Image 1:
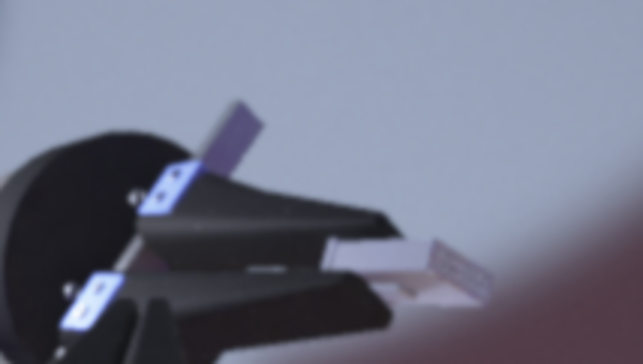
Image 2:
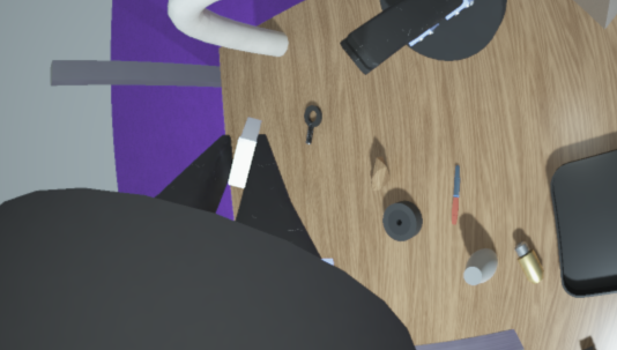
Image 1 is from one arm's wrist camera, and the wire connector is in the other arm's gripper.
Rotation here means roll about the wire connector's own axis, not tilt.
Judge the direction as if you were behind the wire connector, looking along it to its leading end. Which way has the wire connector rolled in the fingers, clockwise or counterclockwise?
clockwise

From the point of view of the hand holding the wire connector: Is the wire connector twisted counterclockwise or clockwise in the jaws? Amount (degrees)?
17 degrees clockwise
